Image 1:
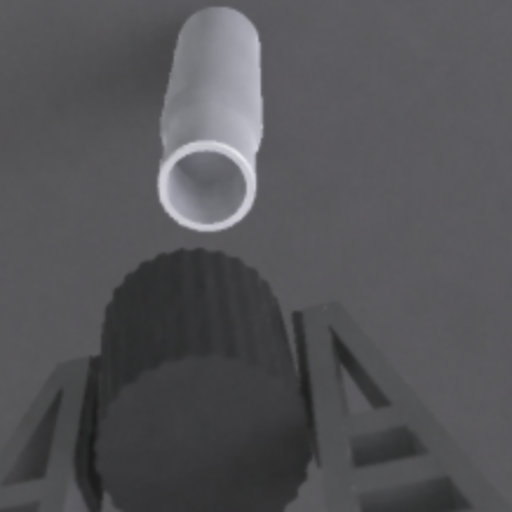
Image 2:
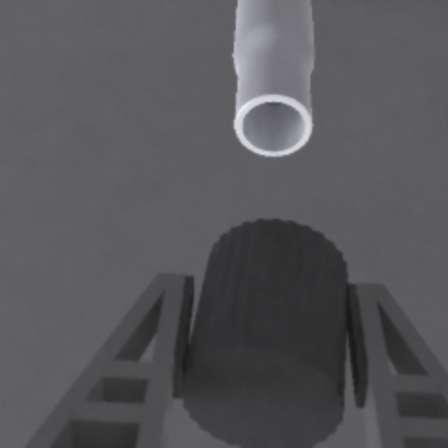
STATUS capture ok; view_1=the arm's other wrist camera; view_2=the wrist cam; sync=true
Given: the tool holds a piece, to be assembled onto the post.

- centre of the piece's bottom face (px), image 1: (192, 330)
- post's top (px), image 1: (206, 187)
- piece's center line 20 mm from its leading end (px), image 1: (201, 424)
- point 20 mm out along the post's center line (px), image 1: (201, 244)
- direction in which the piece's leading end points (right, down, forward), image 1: [-0.03, -0.22, 0.97]
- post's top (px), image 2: (273, 127)
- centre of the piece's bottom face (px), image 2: (277, 270)
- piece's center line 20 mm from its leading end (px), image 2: (264, 373)
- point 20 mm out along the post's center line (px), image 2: (273, 192)
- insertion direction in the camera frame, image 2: [0.03, -0.51, 0.86]
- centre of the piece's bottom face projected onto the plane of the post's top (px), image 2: (277, 121)
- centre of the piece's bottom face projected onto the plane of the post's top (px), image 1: (204, 197)
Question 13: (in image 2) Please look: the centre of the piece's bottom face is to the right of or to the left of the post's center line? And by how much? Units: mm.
right, 0.9 mm
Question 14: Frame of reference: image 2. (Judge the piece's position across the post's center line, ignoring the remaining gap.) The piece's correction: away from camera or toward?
Away from the camera.
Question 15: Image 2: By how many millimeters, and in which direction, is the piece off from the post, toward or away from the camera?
1.6 mm toward the camera
